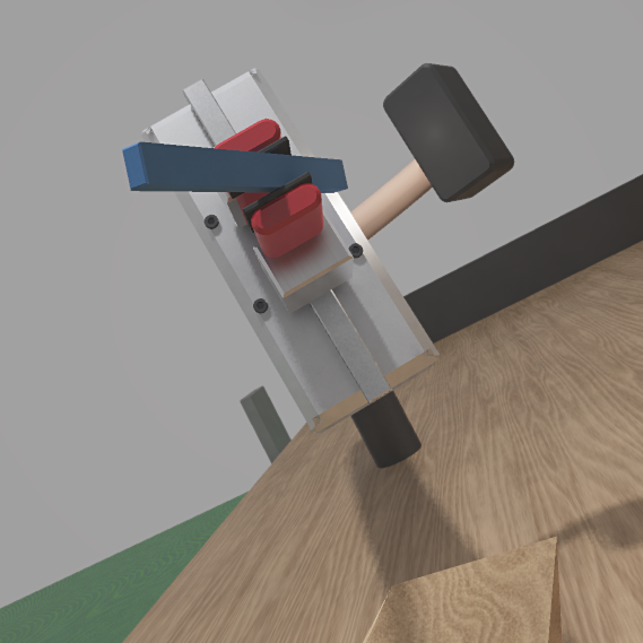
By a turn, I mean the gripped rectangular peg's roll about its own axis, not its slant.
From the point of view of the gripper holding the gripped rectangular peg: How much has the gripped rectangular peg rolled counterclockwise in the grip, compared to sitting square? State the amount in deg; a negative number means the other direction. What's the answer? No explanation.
22.0

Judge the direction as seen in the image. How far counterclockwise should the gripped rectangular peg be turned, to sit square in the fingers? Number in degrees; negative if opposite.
22.0

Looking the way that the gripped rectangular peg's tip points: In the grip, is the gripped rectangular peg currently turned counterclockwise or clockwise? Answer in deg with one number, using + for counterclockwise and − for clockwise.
22.0

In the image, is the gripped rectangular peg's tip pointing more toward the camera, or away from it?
Toward

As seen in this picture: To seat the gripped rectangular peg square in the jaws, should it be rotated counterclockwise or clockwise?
Counterclockwise
